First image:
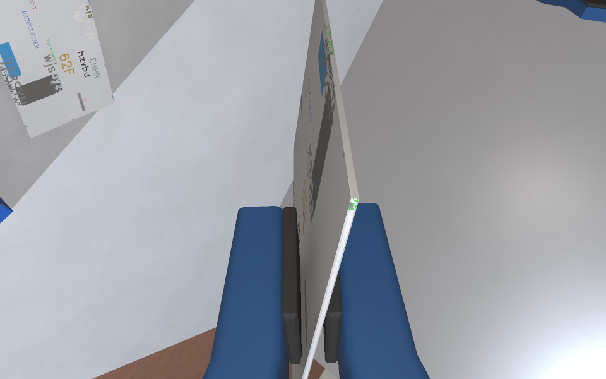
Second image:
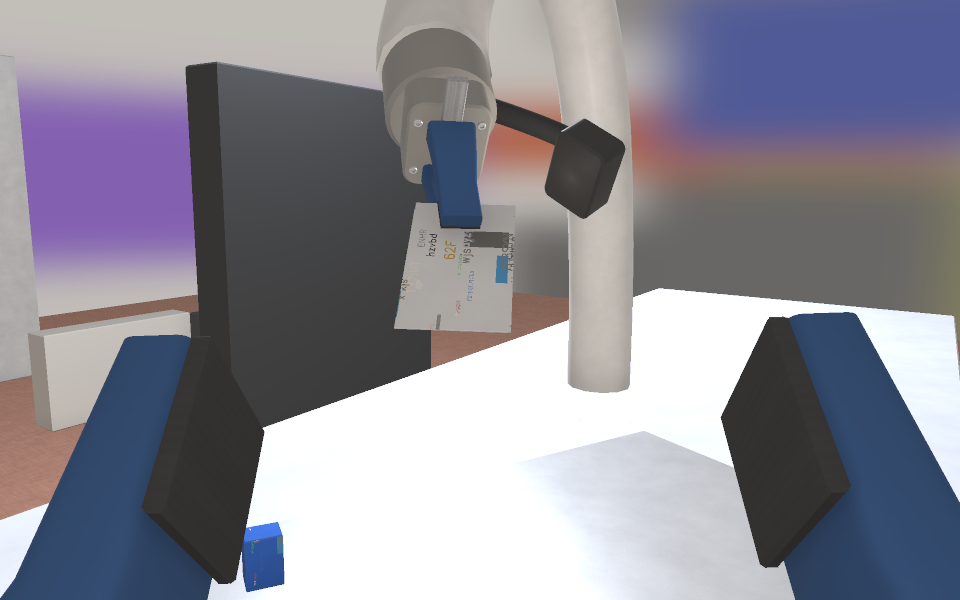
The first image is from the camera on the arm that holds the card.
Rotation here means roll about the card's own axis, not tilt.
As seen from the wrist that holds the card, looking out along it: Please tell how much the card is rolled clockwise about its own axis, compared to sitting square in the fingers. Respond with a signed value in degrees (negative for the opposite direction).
10

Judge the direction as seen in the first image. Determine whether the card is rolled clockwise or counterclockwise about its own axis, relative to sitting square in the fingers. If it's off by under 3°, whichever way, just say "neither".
Clockwise

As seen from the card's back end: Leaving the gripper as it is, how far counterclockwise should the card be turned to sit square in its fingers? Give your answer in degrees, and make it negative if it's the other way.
10

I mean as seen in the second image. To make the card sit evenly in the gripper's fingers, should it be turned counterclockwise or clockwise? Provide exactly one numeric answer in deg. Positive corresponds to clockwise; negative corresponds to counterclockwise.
10
